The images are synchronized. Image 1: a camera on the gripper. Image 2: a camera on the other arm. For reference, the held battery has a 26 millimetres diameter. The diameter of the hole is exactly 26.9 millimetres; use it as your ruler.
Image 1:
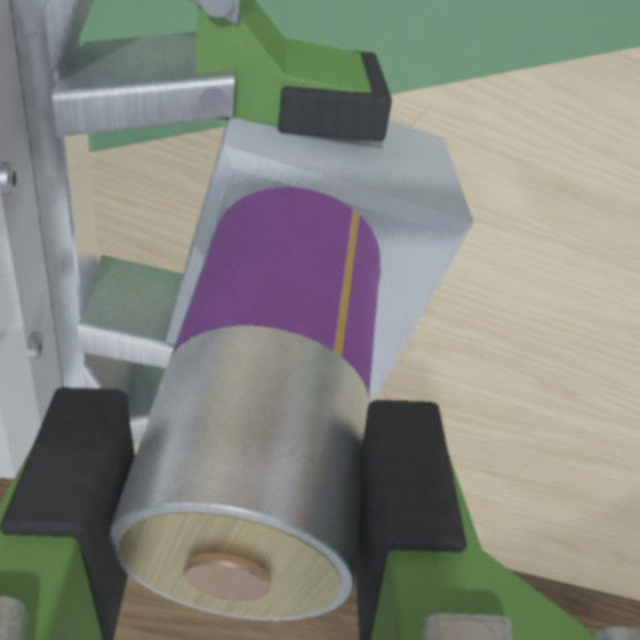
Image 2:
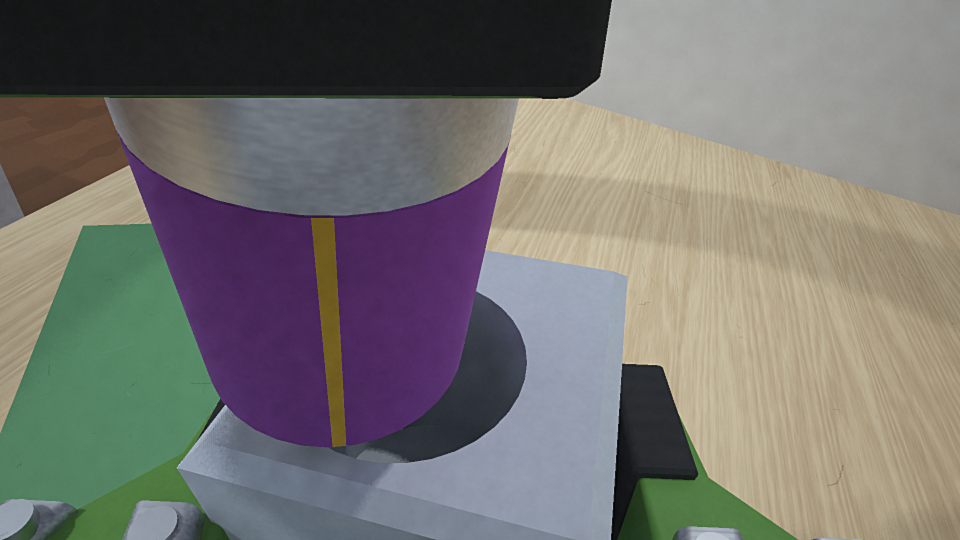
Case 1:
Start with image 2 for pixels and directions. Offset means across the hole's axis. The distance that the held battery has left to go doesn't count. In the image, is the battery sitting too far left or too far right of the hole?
Left
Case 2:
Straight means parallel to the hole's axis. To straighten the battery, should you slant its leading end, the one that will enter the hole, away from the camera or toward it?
toward
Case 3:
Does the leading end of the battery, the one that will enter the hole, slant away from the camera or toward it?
away
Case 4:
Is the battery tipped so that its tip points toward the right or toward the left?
Its tip points toward the left.
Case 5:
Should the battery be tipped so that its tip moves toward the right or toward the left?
Its tip should move toward the right.
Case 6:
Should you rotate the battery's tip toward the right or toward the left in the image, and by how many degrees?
Toward the right, 6°
